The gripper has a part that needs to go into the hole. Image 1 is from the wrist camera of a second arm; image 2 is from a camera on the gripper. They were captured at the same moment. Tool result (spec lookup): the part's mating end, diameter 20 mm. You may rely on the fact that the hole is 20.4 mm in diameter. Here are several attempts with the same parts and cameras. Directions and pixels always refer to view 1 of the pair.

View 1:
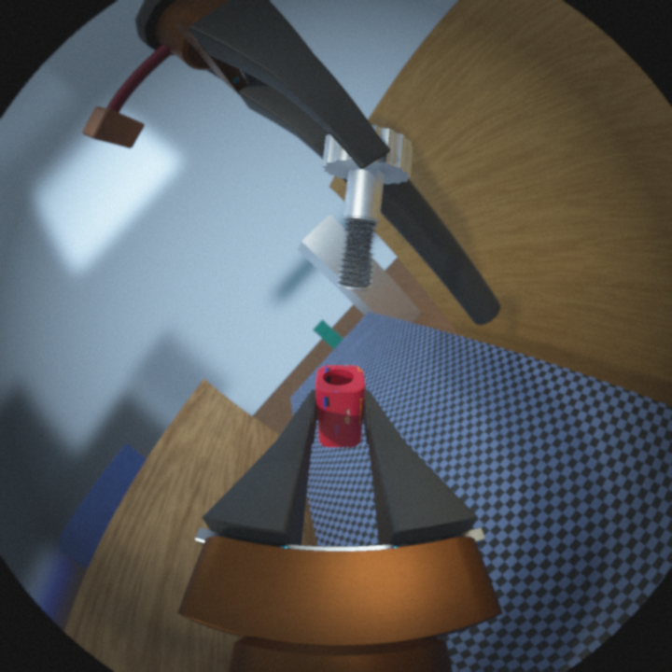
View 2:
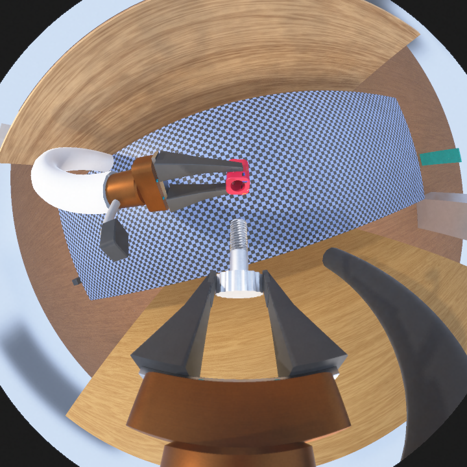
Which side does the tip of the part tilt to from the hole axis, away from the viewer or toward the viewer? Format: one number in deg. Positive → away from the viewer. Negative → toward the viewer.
-1
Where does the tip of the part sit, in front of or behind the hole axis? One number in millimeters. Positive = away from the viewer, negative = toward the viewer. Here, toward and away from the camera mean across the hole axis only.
1.1
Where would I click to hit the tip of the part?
x=353, y=287

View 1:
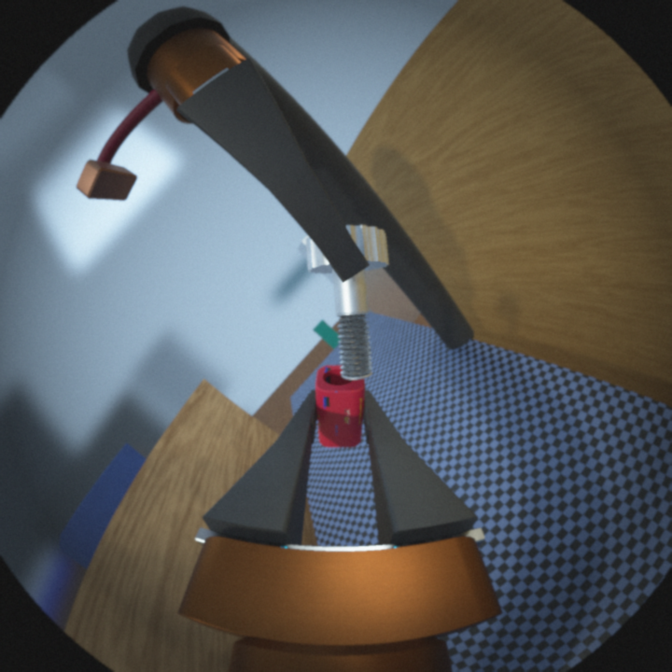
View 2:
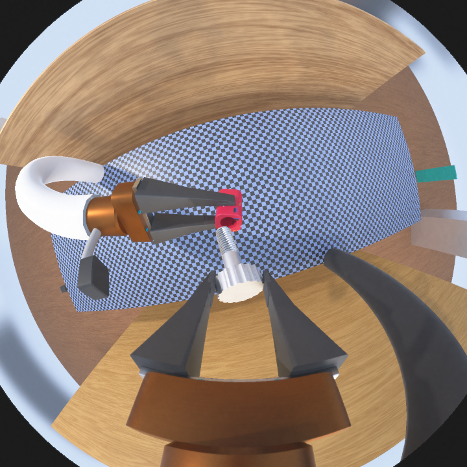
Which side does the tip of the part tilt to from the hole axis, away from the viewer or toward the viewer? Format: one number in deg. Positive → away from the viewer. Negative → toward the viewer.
-15
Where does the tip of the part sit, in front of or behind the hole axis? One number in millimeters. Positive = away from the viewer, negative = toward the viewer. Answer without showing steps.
-5.7
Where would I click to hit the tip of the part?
x=356, y=375
